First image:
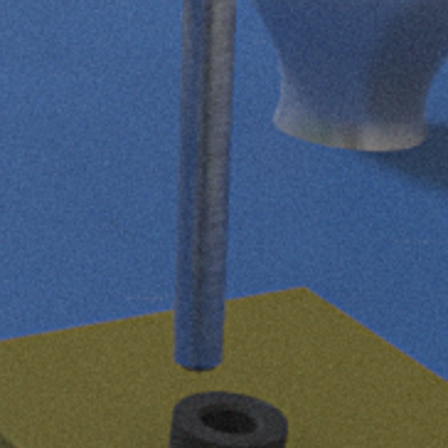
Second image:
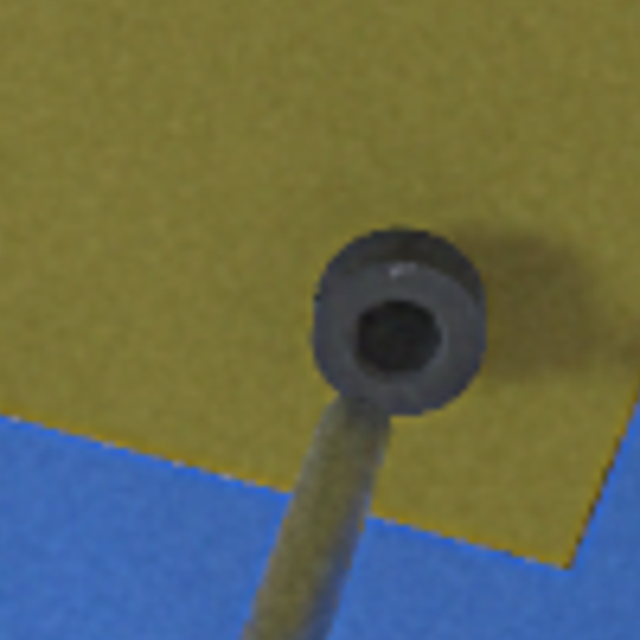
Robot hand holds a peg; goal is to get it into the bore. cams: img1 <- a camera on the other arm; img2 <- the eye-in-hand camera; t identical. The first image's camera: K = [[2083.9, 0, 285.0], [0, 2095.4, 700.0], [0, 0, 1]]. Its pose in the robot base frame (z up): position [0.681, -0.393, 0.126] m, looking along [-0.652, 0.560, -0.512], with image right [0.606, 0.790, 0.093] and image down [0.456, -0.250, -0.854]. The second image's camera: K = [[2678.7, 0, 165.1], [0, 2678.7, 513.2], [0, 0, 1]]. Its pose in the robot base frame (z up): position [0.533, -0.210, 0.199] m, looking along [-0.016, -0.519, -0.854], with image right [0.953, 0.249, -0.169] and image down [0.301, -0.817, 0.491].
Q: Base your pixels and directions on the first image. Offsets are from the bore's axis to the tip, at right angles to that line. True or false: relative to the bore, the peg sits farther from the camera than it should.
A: False
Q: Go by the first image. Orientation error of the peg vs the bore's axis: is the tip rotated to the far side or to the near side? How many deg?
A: 5 deg to the near side
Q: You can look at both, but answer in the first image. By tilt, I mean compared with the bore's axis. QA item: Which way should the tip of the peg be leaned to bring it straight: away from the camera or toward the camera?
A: The tip should be leaned 5° away from the camera.
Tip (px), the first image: [197, 365]
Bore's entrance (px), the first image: [230, 418]
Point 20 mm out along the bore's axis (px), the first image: [259, 211]
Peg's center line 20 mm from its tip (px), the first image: [204, 141]
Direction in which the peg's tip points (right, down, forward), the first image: [-0.05, 0.87, 0.49]
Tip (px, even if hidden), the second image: [357, 423]
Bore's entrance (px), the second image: [398, 341]
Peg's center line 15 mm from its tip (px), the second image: [315, 547]
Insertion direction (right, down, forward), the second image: [0.10, -0.51, 0.85]
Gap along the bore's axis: 5 mm
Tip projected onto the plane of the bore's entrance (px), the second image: [359, 382]
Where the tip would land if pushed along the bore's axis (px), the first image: [191, 418]
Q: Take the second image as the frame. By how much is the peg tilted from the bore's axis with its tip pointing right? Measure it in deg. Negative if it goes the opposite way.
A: 7
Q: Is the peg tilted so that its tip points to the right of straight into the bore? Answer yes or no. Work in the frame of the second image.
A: yes
